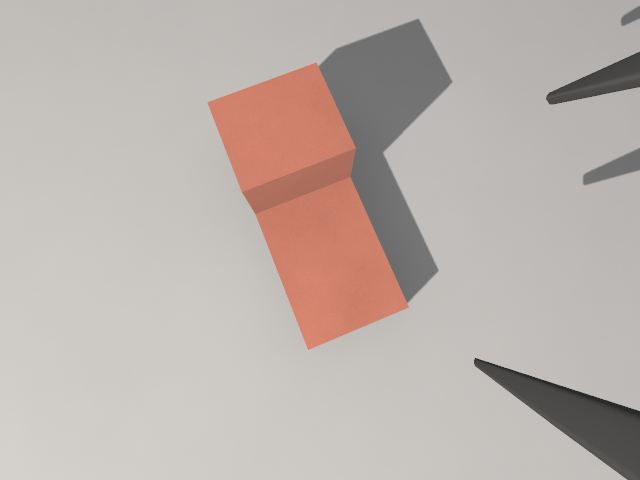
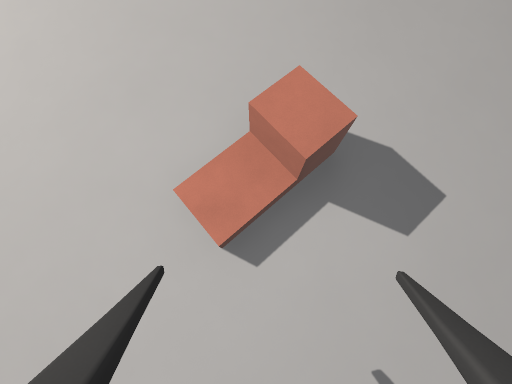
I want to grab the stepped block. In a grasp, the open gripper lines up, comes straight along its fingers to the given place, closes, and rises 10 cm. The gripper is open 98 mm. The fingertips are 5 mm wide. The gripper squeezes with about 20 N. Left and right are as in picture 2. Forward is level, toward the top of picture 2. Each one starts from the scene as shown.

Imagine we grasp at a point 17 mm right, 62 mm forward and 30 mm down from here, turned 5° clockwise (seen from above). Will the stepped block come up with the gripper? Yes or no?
No

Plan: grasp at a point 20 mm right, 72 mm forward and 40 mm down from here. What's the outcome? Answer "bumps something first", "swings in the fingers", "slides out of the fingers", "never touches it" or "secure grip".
slides out of the fingers
